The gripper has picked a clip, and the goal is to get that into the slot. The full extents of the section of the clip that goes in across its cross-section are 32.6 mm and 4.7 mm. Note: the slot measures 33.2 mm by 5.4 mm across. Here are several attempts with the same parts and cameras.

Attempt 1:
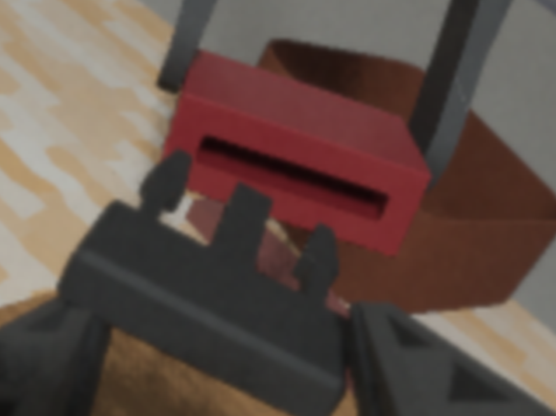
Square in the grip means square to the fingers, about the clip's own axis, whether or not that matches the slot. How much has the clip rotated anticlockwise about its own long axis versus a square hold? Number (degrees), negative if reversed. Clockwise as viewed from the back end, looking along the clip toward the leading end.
-24
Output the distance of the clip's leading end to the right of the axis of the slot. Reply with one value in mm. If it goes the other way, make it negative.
-7.3
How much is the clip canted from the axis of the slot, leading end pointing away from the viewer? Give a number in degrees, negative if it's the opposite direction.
1
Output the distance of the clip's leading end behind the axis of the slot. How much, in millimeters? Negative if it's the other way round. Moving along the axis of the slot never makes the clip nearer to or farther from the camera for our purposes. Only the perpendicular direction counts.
1.8
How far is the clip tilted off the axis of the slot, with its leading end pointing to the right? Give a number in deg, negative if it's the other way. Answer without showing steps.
7
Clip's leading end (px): (250, 200)
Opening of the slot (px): (293, 178)
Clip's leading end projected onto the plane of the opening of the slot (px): (250, 191)
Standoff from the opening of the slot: 4.2 mm

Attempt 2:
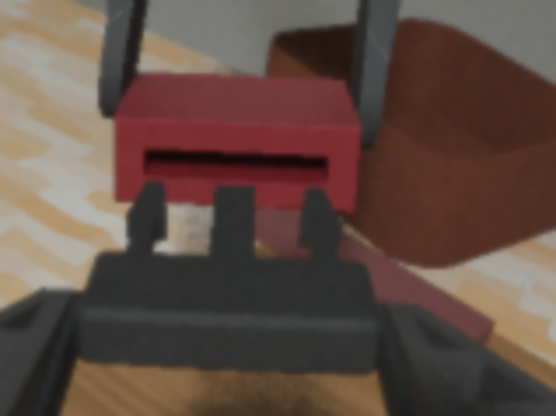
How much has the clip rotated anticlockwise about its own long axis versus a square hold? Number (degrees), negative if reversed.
0
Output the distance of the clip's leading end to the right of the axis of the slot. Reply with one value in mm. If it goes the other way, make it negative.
0.0
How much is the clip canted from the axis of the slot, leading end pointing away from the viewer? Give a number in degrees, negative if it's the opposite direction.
0
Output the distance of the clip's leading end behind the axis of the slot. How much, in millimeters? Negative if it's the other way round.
0.0
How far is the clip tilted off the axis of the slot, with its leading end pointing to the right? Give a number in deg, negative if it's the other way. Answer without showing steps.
0
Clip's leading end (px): (234, 197)
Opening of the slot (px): (235, 166)
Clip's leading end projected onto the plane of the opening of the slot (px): (235, 166)
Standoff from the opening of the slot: 15.4 mm

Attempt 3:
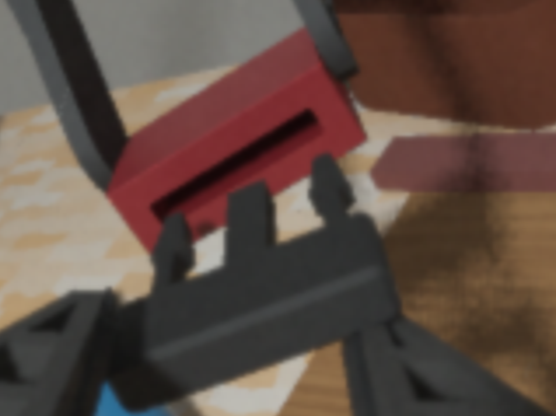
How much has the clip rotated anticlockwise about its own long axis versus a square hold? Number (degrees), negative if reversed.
26
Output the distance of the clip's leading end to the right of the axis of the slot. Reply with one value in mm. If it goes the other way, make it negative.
2.8
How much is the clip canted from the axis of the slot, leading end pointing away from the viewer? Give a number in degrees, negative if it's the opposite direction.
0
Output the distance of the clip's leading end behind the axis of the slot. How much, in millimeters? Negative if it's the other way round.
1.5
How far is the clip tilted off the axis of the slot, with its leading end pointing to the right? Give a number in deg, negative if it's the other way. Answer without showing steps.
0
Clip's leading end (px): (251, 197)
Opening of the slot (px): (235, 169)
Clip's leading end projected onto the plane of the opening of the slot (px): (251, 178)
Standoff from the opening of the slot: 9.0 mm

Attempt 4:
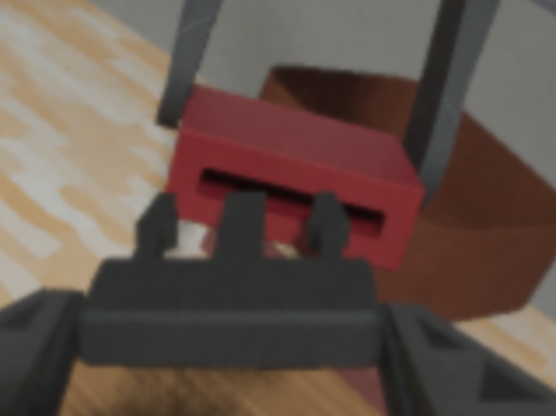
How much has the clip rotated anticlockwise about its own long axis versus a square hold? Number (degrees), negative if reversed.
4
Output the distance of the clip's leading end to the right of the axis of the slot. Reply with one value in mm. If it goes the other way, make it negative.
-7.7
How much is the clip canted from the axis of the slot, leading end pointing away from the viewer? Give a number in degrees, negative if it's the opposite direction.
1
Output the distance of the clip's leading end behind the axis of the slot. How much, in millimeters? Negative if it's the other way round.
-3.4
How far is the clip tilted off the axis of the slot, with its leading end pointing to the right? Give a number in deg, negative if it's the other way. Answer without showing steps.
3
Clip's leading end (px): (246, 204)
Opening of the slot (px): (292, 203)
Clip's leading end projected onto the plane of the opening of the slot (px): (246, 188)
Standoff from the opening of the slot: 8.0 mm

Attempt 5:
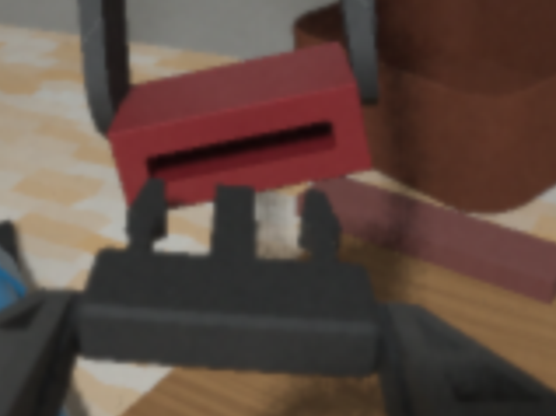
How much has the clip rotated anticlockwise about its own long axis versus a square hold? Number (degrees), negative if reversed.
-2
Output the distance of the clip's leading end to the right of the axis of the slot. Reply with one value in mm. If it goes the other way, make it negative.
-0.7
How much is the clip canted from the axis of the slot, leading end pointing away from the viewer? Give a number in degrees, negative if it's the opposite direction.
0
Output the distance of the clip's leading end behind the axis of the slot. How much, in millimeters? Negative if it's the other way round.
4.0
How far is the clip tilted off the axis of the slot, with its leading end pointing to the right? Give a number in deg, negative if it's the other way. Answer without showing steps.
0
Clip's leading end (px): (234, 197)
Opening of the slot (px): (240, 152)
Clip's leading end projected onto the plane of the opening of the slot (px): (235, 174)
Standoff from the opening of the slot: 11.2 mm

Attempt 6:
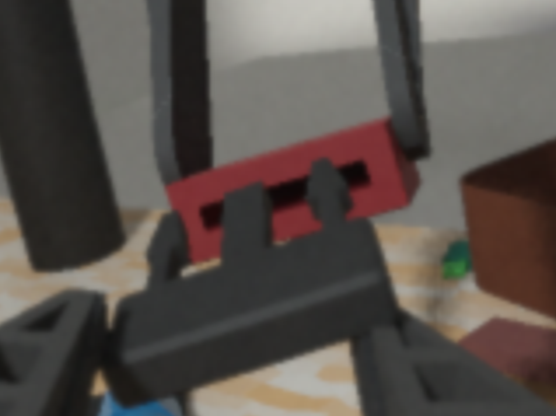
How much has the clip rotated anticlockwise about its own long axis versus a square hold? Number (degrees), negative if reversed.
23
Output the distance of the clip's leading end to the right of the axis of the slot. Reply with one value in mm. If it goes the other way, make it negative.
-1.3
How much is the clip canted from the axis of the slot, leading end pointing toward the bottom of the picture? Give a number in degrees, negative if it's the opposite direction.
-13
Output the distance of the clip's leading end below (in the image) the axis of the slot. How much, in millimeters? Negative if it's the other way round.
-2.7
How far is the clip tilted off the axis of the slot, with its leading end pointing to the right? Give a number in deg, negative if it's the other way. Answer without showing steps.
-14
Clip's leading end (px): (248, 198)
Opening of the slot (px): (283, 196)
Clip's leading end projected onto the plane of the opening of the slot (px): (276, 181)
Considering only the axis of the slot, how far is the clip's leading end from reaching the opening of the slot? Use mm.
Unclear from nearly end-on: about 8 to 27 mm. A look from the side would help.

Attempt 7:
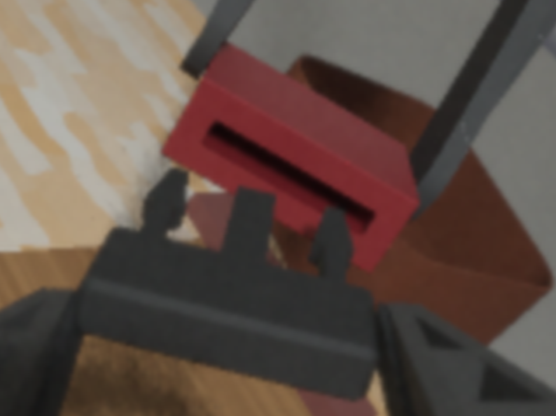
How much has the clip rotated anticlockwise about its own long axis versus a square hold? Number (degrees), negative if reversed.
-11
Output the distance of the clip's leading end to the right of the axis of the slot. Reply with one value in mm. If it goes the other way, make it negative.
-5.3
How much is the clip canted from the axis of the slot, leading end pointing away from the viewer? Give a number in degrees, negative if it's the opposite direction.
0
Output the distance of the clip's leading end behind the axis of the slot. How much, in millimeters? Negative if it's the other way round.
0.8
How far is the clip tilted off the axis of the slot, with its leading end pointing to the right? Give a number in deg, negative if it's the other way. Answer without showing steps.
0
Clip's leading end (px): (254, 201)
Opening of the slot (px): (289, 179)
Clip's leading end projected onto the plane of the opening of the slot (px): (259, 178)
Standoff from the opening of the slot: 11.7 mm

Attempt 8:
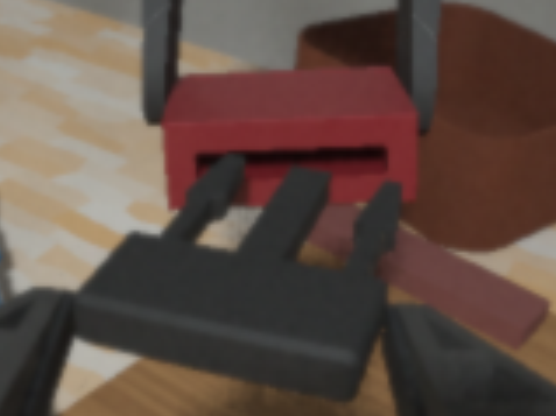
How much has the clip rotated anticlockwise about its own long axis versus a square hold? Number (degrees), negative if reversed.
1
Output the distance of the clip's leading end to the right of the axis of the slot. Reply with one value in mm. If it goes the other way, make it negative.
2.9
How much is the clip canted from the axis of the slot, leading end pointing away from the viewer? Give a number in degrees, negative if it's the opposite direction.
-3
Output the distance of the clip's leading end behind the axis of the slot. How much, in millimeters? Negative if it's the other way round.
-0.8
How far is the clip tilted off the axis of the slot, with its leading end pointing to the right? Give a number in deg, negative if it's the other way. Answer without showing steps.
19
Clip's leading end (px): (311, 181)
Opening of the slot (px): (291, 163)
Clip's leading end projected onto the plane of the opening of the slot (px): (307, 156)
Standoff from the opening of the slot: 12.1 mm
